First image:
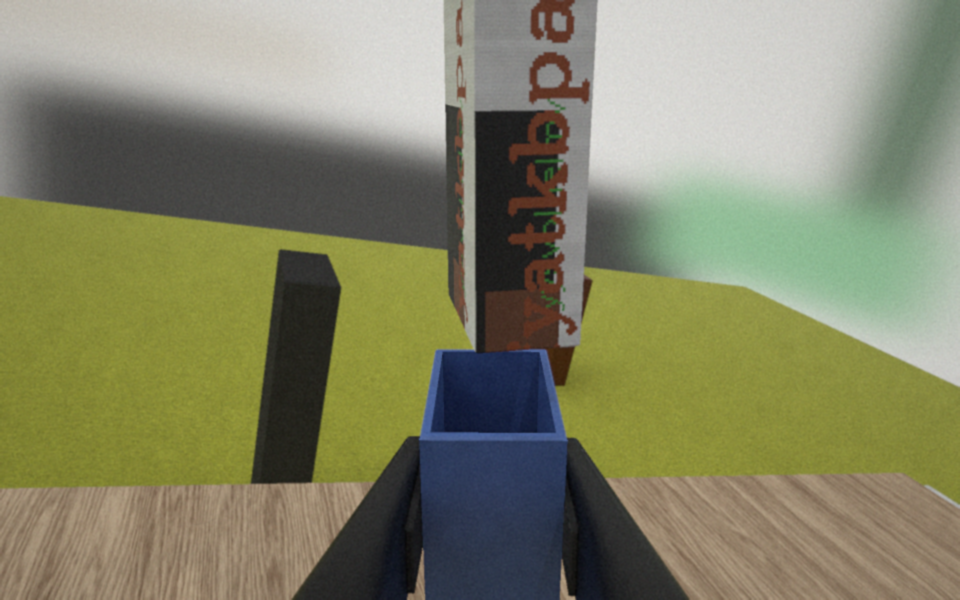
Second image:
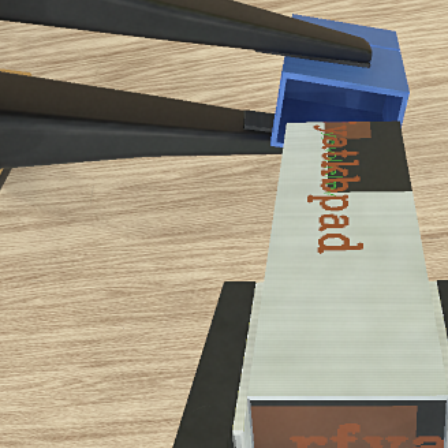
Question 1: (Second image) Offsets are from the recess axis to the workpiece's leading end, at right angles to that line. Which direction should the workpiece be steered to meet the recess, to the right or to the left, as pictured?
It should be steered to the left.
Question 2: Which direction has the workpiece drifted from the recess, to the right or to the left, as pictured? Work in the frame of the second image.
It has drifted to the right.
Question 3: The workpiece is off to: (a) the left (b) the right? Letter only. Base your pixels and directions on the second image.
b
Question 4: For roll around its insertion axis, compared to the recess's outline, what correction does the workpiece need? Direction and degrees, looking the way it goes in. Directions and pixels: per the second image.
Clockwise 11°
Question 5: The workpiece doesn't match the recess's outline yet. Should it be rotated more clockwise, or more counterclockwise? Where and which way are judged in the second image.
It should be rotated more clockwise.
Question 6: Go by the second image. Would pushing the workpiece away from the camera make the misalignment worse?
Yes
